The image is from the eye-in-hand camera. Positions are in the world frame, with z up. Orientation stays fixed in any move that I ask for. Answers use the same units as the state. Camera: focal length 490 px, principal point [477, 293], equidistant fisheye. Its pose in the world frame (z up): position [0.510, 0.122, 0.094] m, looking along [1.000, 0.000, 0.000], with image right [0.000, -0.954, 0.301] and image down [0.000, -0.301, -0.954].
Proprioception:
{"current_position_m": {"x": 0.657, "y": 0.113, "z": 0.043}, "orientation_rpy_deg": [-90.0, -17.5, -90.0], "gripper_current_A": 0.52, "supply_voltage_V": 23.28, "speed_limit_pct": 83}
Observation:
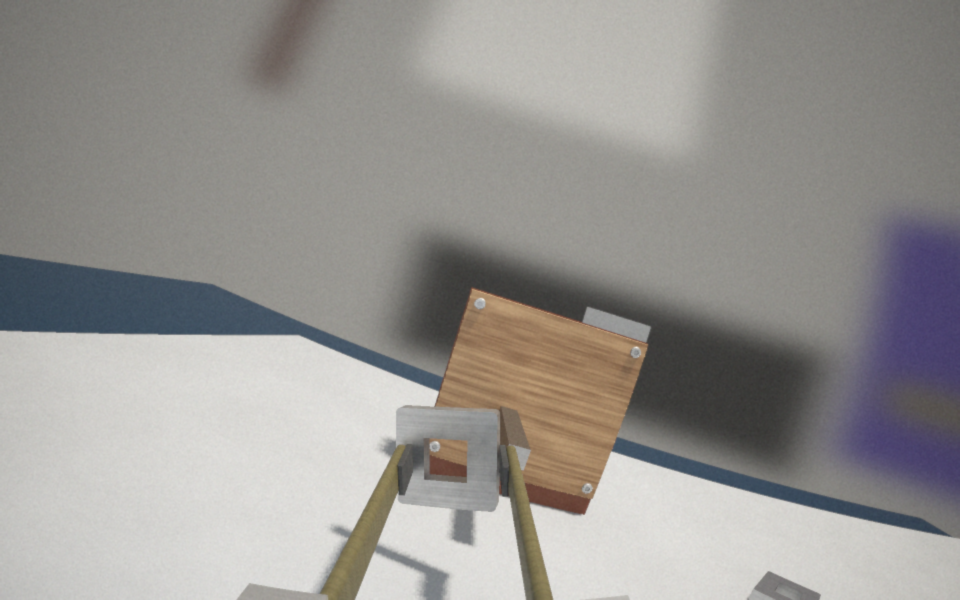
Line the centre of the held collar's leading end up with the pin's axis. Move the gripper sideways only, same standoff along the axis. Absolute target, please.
{"x": 0.657, "y": 0.089, "z": 0.043}
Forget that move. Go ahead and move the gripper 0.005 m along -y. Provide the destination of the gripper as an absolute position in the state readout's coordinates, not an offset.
{"x": 0.657, "y": 0.108, "z": 0.043}
